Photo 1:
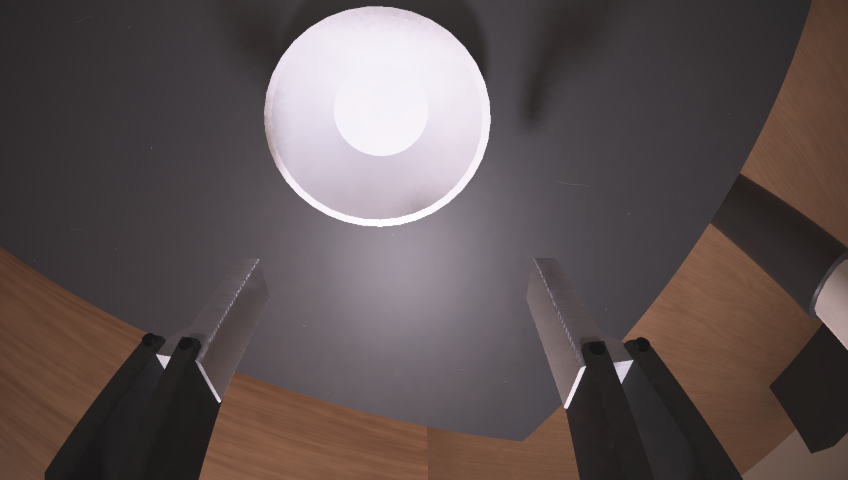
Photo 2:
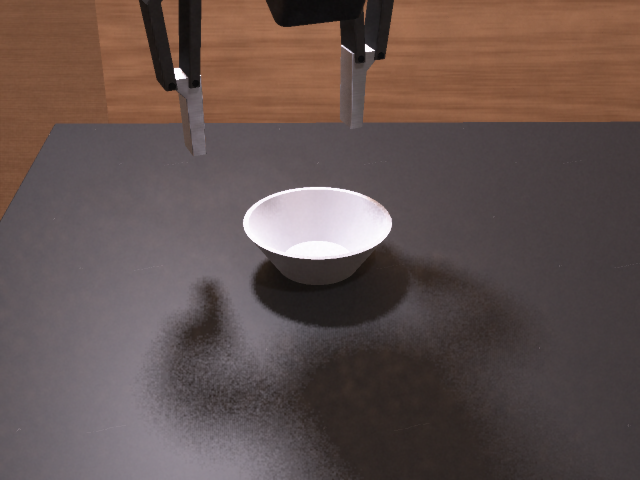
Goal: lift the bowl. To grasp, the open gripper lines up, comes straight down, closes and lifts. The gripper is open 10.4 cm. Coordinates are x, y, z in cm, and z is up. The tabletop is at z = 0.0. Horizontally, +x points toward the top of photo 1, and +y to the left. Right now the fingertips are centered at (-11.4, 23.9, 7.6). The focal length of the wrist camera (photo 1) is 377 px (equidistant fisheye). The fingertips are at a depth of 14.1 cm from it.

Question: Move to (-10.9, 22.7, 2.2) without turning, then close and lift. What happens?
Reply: A finger hits the bowl on the way in.

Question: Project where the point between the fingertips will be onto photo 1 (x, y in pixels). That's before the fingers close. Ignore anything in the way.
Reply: (424, 209)

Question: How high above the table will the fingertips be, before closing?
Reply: 2.2 cm
